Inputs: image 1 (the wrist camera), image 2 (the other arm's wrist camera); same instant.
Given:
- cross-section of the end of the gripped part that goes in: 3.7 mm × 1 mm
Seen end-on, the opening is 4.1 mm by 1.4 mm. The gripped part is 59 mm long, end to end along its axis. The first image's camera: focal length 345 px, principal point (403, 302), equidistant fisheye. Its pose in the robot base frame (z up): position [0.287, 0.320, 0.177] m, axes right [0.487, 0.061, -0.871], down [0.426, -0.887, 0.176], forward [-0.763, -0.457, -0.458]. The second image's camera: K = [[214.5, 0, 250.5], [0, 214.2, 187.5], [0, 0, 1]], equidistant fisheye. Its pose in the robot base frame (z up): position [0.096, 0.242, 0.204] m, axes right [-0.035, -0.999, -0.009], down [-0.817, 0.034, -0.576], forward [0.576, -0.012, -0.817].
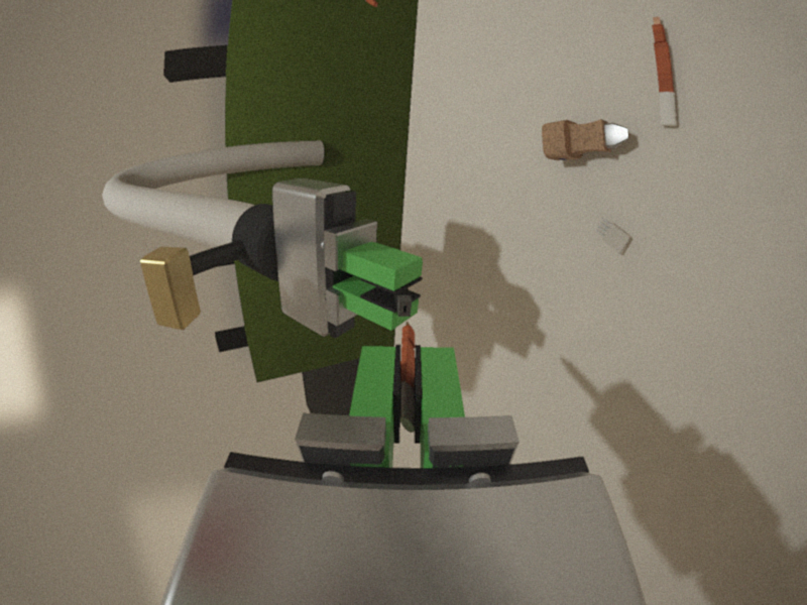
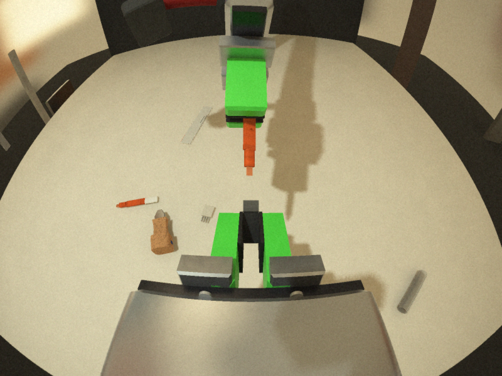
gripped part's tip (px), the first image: (408, 324)
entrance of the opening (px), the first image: (405, 309)
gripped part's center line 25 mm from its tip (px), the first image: (408, 359)
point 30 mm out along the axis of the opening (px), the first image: (414, 345)
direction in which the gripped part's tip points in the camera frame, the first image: [0.02, -0.49, 0.87]
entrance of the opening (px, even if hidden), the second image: (251, 201)
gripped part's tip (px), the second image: (249, 175)
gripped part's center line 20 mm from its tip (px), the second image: (249, 142)
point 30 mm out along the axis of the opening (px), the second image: (251, 152)
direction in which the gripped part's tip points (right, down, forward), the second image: [0.00, 1.00, -0.09]
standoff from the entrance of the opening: 15 mm
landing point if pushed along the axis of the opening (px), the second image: (249, 201)
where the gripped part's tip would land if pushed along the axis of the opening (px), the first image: (404, 307)
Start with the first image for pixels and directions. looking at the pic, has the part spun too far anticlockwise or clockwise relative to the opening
anticlockwise
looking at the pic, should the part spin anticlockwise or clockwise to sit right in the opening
clockwise
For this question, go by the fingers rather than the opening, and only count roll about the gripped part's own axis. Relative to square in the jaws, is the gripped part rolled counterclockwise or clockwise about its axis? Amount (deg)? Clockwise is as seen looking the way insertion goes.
Can't tell exactly from this view: probably between 7° counterclockwise and 44° counterclockwise. A closer look or another angle would help.
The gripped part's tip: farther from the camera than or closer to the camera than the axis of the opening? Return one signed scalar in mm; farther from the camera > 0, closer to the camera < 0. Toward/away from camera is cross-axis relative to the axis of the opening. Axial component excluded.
-1
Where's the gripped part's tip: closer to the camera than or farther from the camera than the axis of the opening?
closer
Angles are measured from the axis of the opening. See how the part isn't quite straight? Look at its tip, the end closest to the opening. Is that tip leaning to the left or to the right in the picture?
Right
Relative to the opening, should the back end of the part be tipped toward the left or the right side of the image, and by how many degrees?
Toward the right side, 8 degrees
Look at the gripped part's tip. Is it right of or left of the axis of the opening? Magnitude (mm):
0 mm
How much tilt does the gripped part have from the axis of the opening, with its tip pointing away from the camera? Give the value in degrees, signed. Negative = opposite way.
2
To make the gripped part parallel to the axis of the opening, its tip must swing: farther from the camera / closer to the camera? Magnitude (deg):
2° closer
